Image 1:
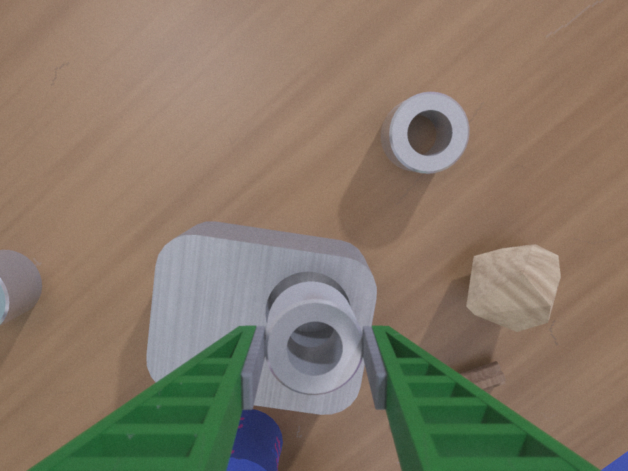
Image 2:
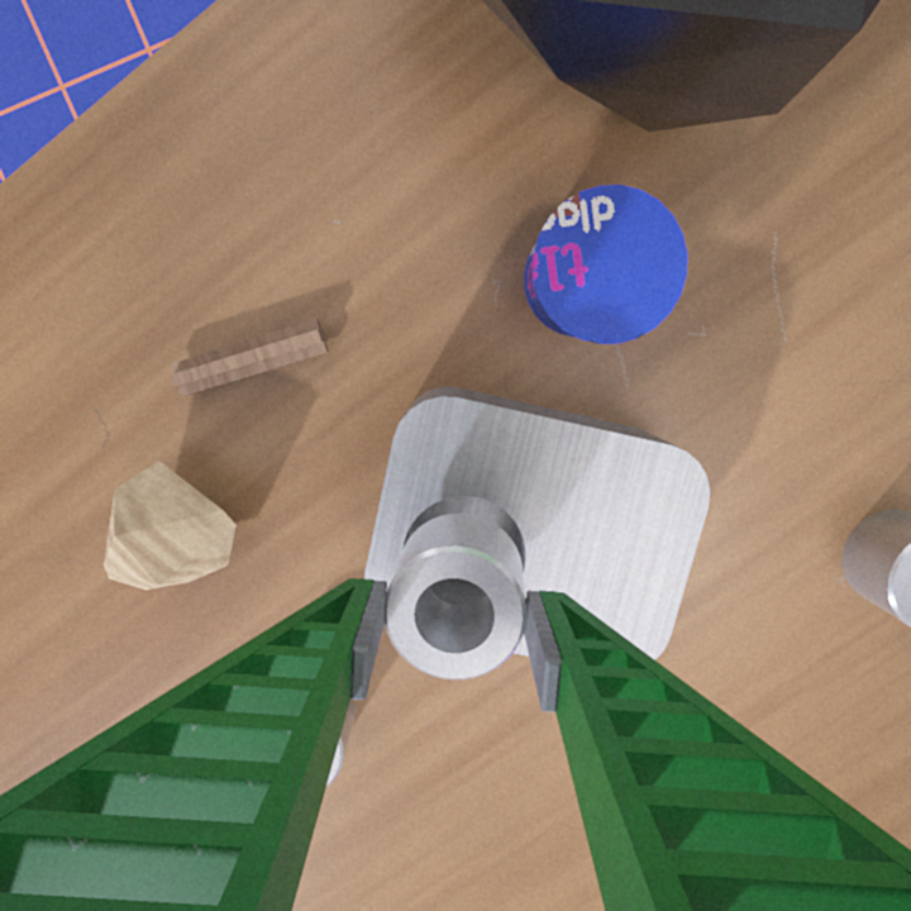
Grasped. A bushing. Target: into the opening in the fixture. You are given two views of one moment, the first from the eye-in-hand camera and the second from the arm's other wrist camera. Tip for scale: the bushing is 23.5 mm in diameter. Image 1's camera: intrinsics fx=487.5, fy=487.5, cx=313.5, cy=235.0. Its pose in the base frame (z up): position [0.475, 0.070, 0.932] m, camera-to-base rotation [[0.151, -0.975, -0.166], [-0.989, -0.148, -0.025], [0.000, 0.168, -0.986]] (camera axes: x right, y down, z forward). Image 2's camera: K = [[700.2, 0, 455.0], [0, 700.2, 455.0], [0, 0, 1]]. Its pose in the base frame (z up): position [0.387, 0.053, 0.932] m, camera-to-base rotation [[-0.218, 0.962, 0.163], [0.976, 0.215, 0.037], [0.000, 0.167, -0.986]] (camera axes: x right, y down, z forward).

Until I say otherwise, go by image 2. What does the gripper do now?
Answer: Swing the bushing's tail end 3.4° to the right and 2.1° toward the viewer, pivoting on its leading end. Shift the bushing 0.8 mm to the right. Then slide it straight in.
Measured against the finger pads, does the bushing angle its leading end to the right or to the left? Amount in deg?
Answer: 3.2° right
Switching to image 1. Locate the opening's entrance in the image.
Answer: (308, 313)
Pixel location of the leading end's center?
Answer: (310, 323)
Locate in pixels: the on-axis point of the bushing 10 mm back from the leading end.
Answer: (312, 335)
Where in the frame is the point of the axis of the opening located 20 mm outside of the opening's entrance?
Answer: (307, 339)
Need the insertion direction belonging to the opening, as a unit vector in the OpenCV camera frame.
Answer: [0.00, -0.17, 0.99]
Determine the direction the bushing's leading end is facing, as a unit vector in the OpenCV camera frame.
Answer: [-0.06, -0.13, 0.99]
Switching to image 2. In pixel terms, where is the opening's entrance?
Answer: (464, 556)
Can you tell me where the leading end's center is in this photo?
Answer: (460, 572)
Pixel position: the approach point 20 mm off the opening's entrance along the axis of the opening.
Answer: (465, 591)
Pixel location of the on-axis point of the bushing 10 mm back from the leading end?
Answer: (457, 593)
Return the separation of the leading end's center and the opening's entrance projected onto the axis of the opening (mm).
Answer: 9.5
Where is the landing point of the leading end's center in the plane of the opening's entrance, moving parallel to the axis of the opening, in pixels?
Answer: (460, 557)
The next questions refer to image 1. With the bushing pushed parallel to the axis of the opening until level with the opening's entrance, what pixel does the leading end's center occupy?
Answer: (311, 312)
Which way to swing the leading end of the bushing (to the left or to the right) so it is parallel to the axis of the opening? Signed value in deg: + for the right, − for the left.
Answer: 3.1
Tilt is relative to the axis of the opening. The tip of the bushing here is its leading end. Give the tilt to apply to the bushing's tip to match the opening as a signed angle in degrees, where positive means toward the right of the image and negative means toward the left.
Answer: +3.1°
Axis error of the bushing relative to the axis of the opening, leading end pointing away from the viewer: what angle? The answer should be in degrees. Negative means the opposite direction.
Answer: 2.5
